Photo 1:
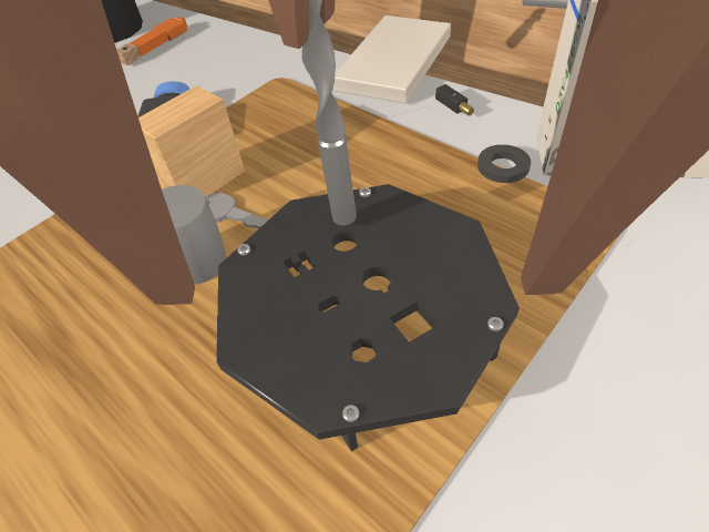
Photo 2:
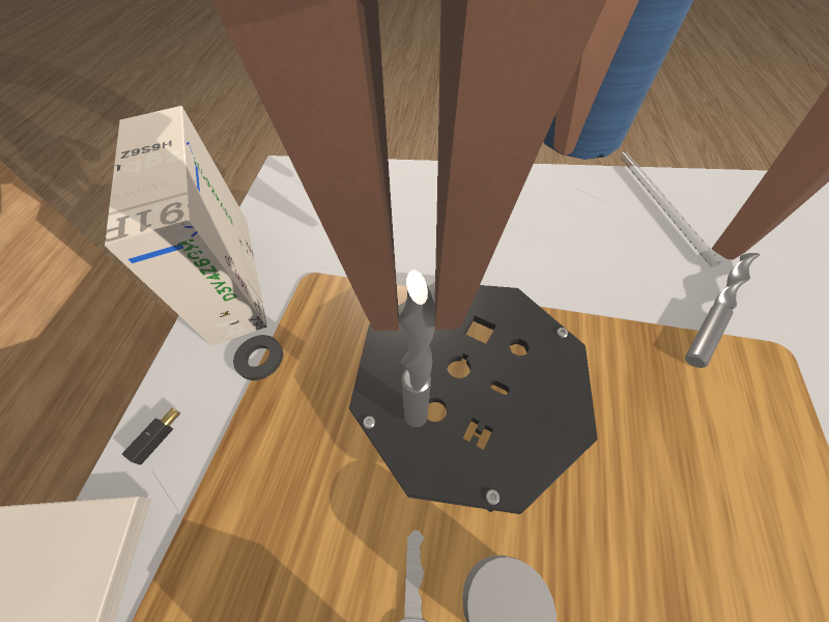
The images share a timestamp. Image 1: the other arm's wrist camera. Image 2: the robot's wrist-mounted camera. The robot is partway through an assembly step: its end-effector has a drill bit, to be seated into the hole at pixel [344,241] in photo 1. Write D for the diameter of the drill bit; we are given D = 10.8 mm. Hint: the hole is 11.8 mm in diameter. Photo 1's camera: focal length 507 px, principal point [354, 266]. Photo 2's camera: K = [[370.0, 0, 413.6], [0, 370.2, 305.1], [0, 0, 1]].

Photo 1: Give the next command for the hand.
Tilt the drill bit's top 2 degrees away from the viewer, pivoting on its bottom. Shift the drill bit 1.3 mm to the left and 10.0 mm toward the viewer. Then slide it straight in.
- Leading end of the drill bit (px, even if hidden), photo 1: [344, 218]
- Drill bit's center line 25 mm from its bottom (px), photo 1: [337, 176]
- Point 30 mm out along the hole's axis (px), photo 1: [337, 189]
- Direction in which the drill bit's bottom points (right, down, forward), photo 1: [0.10, 0.61, 0.79]
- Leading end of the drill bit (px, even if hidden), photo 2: [416, 416]
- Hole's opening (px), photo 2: [435, 409]
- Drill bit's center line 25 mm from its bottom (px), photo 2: [416, 397]
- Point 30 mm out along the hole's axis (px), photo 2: [434, 386]
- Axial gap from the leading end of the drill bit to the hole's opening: 4.3 mm
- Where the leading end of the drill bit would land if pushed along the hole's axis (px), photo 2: [416, 419]
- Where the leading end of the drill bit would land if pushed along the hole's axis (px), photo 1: [345, 224]
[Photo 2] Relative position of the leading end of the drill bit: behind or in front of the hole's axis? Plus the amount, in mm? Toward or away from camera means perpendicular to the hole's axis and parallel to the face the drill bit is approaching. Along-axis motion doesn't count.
4.0 mm in front
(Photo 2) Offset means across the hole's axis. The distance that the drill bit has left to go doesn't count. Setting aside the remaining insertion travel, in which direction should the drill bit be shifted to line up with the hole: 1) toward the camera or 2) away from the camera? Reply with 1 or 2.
2
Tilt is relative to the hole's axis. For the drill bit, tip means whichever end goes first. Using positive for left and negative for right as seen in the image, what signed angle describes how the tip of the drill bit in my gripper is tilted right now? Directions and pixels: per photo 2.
3°
